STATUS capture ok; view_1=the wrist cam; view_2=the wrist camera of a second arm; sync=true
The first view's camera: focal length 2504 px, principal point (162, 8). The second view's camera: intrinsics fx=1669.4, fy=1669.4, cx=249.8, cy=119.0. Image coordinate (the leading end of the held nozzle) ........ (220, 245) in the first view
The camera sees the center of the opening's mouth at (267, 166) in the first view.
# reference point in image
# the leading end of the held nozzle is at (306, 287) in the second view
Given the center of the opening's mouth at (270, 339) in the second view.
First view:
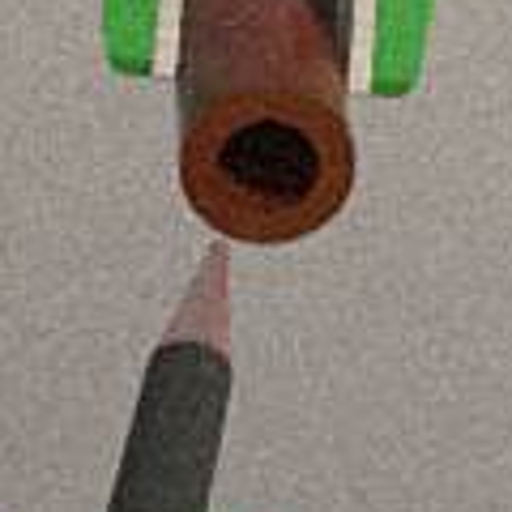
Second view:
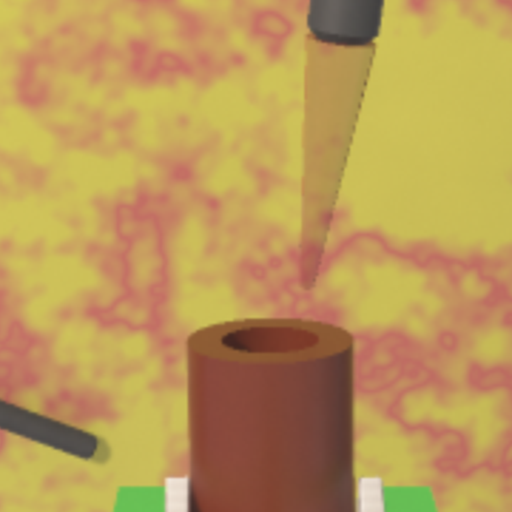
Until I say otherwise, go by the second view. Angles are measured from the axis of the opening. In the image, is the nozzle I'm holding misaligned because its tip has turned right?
No
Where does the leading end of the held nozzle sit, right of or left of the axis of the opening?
right
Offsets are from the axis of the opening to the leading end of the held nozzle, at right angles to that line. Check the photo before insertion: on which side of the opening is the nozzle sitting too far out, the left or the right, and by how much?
The right, 3.6 mm
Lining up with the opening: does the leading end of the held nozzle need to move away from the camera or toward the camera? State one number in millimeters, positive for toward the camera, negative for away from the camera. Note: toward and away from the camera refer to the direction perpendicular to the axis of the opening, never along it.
6.5
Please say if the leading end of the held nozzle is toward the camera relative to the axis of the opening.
no
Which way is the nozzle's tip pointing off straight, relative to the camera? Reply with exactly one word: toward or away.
away
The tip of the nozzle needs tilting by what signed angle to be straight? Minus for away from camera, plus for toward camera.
+4.2°
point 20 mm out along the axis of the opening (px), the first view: (280, 280)
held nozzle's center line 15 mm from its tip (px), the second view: (326, 141)
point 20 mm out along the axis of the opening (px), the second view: (267, 132)
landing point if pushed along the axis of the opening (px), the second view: (306, 321)
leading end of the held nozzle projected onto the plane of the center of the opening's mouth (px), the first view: (218, 225)
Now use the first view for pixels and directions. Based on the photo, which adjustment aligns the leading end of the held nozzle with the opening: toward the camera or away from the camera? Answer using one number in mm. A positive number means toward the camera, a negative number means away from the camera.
5.5
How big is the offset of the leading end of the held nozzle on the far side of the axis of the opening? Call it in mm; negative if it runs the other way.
5.5
